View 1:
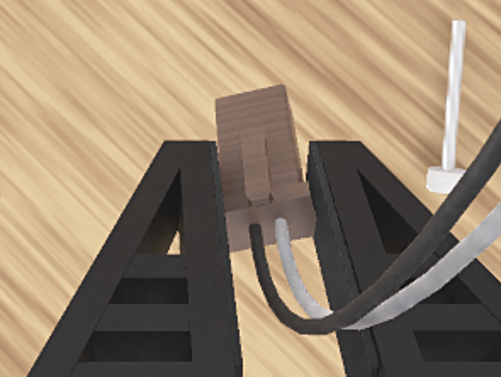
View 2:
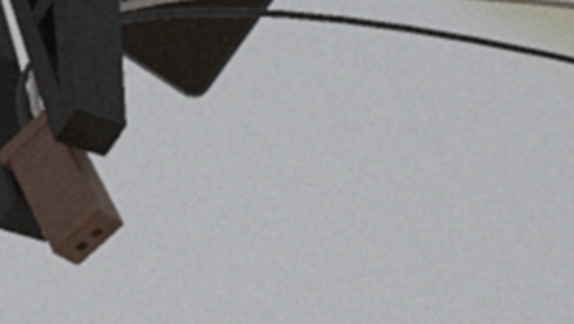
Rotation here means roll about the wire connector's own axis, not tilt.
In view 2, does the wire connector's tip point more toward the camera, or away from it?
toward
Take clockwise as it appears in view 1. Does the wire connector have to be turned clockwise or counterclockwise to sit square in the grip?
clockwise
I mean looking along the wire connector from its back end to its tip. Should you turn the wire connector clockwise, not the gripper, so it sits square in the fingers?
yes
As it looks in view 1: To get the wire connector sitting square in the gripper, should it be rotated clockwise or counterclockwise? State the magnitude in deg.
clockwise, 16.7°
